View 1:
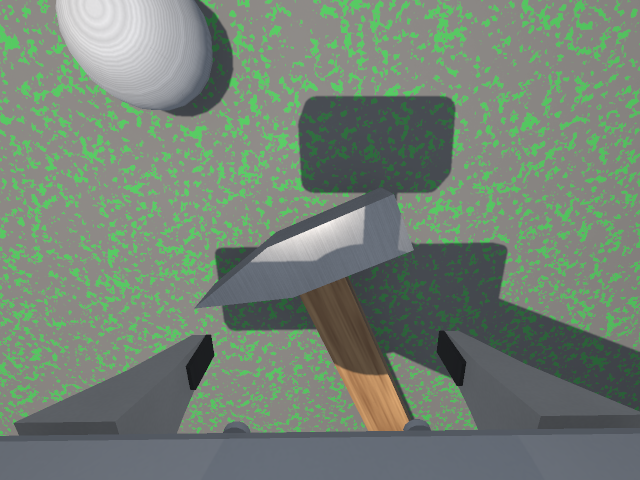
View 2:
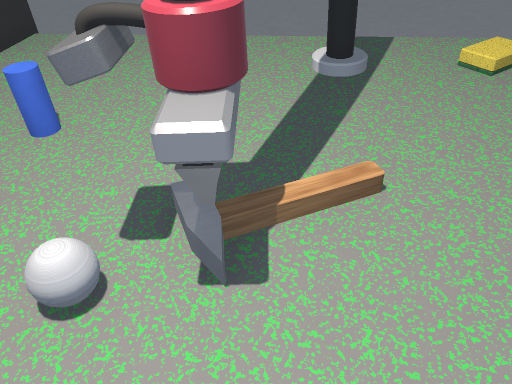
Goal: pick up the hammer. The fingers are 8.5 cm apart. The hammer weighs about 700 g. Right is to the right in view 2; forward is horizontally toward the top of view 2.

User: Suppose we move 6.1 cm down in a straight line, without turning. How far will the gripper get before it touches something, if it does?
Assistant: About 4.2 cm
